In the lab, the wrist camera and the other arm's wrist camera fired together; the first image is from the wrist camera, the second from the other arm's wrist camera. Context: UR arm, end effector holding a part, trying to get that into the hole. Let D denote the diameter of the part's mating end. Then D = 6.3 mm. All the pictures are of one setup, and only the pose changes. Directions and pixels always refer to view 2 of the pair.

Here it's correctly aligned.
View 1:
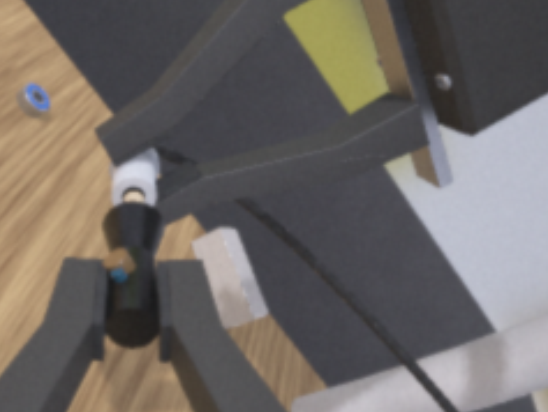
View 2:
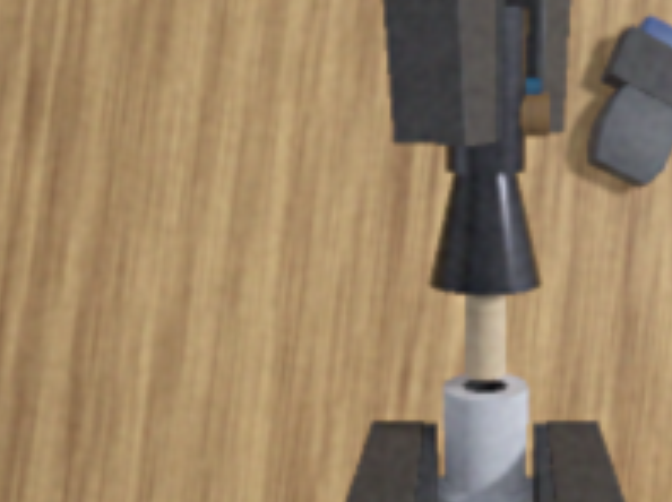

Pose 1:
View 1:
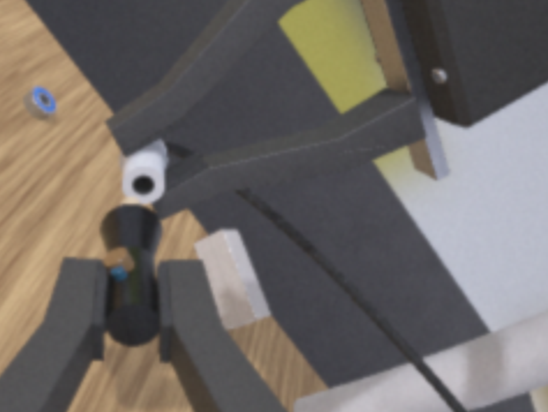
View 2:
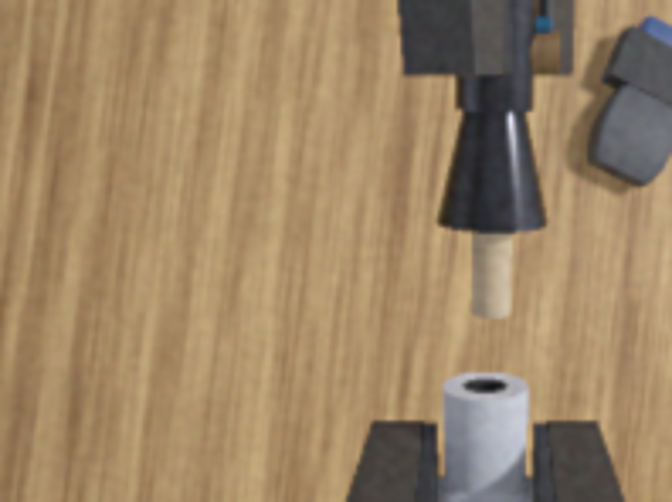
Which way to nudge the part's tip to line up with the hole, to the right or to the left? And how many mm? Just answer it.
left, 0.8 mm
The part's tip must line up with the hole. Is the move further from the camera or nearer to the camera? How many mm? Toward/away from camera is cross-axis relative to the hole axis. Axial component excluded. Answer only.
nearer, 3.9 mm
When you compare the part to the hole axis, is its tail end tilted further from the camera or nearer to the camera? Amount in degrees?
nearer, 2°
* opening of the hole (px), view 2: (485, 385)

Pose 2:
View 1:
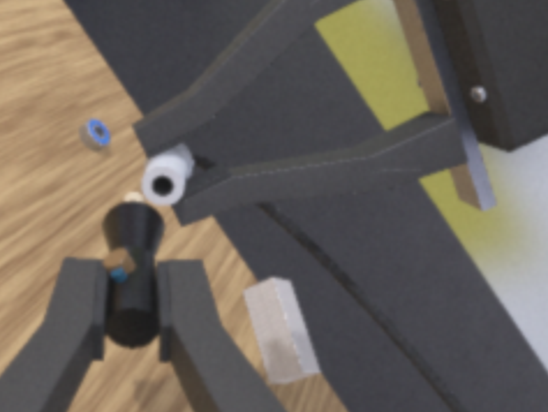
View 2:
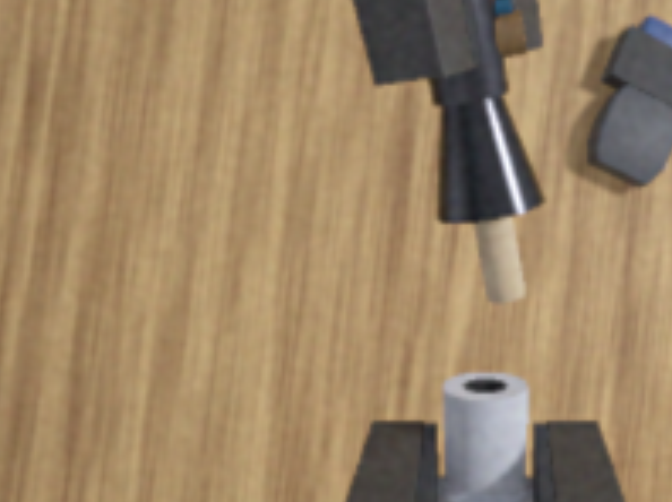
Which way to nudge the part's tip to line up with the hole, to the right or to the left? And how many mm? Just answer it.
left, 3.3 mm
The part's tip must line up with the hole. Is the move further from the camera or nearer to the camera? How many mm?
nearer, 6.5 mm
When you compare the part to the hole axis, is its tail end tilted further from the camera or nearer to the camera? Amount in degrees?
nearer, 4°
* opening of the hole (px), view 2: (485, 385)

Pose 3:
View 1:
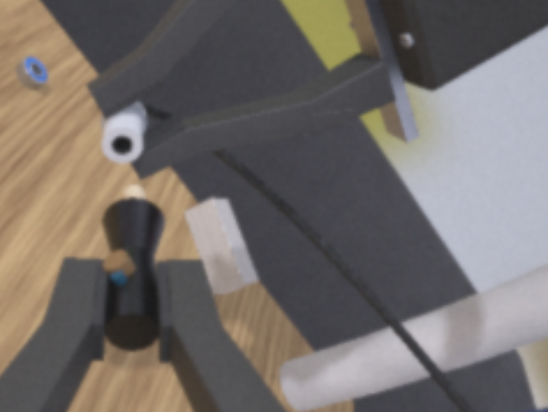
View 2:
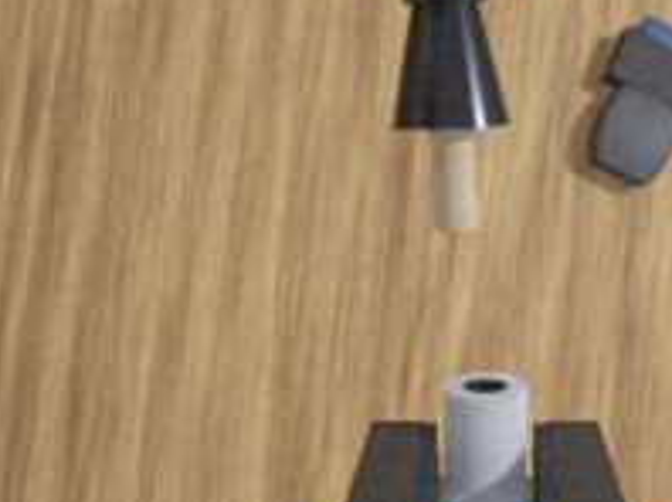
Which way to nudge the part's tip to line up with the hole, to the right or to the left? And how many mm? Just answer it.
right, 4.3 mm
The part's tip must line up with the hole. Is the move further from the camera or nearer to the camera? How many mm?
further, 2.2 mm
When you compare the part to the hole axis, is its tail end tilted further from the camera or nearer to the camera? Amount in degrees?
further, 1°
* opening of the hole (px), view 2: (485, 385)
